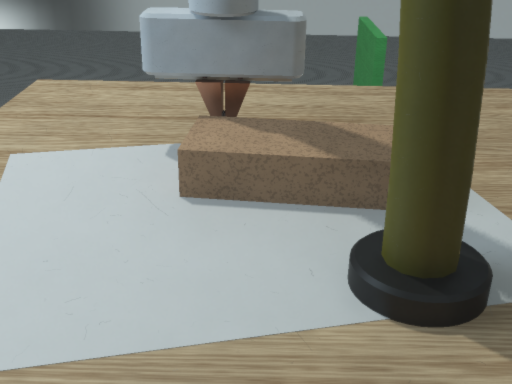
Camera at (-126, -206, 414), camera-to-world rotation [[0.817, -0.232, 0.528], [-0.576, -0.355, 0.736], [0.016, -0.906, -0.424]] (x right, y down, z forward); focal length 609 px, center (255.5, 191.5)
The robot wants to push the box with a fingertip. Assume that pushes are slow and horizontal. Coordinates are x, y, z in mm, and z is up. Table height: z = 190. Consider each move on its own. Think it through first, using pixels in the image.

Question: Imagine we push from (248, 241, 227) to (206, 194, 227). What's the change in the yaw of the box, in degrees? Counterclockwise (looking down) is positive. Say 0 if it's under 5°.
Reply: Center of mass: (297, 159)
Path: (300, 115) to (297, 136)
Looking along the push, its line passes 2 mm right of the center of mass.
That leaves almost no lever to turn it.
Answer: 0

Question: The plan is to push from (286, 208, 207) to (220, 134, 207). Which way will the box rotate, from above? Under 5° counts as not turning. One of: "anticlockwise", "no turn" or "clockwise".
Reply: Center of mass: (297, 159)
Path: (350, 137) to (353, 176)
Looking along the push, its line passes 48 mm left of the center of mass.
Pushing on the left turns it clockwise.
Answer: clockwise

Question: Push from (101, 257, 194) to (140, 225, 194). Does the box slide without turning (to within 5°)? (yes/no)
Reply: Center of mass: (297, 159)
Path: (162, 172) to (216, 174)
Looking along the push, its line passes 1 mm right of the center of mass.
That leaves almost no lever to turn it.
Answer: yes

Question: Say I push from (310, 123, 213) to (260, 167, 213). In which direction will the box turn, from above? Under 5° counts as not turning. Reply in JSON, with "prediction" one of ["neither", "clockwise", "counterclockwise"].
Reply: Center of mass: (297, 159)
Path: (434, 152) to (360, 148)
Looking along the push, its line passes 33 mm right of the center of mass.
Pushing on the right turns it counterclockwise.
Answer: {"prediction": "counterclockwise"}
